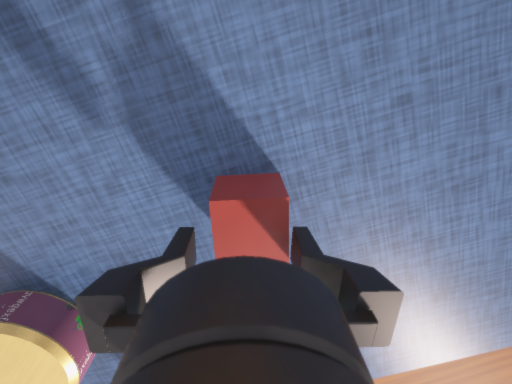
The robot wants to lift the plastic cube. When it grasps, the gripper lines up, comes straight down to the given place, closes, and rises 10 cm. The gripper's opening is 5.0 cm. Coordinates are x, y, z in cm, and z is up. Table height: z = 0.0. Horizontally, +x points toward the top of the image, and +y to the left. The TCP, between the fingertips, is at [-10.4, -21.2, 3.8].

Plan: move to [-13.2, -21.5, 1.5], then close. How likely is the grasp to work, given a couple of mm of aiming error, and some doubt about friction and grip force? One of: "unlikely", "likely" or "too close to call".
unlikely
